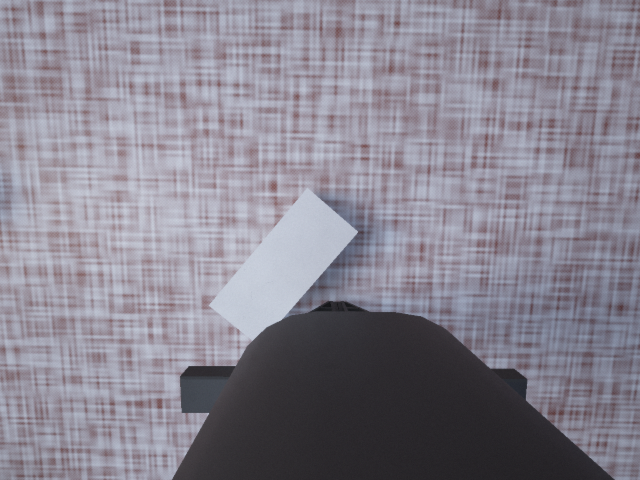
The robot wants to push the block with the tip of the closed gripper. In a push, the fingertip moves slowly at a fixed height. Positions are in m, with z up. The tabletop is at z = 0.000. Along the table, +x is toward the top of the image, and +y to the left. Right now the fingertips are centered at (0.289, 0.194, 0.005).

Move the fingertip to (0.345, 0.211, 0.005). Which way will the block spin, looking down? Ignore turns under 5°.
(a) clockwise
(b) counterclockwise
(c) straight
b
